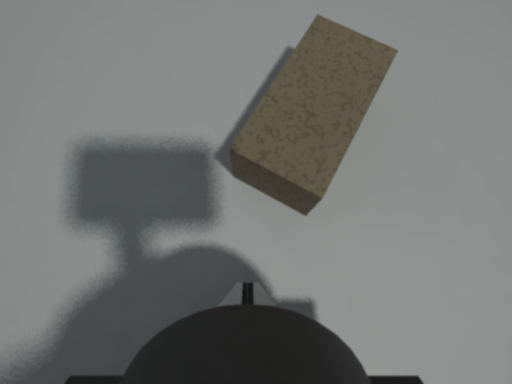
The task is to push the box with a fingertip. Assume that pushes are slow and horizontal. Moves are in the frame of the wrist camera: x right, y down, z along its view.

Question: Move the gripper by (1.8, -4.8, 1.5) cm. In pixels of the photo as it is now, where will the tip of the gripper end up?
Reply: (286, 184)

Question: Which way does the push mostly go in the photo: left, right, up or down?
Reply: up

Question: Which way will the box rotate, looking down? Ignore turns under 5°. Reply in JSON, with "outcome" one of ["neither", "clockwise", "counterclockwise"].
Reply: {"outcome": "neither"}
